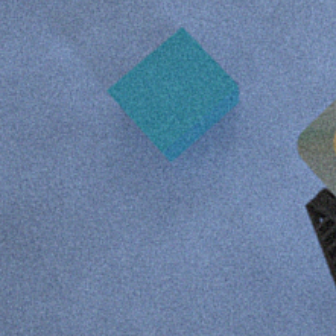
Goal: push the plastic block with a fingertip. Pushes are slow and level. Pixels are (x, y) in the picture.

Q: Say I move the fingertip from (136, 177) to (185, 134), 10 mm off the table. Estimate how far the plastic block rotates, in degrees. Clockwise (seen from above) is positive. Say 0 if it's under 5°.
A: -29
